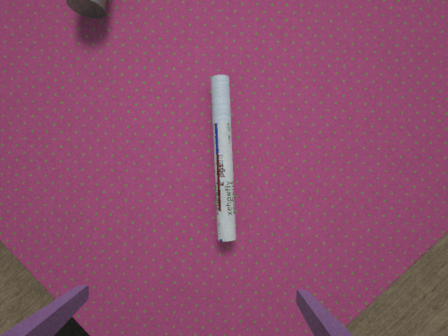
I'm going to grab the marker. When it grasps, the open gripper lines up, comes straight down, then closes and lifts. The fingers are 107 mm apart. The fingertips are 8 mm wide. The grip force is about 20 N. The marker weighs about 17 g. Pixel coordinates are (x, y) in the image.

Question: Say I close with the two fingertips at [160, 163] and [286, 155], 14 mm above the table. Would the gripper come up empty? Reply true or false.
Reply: true
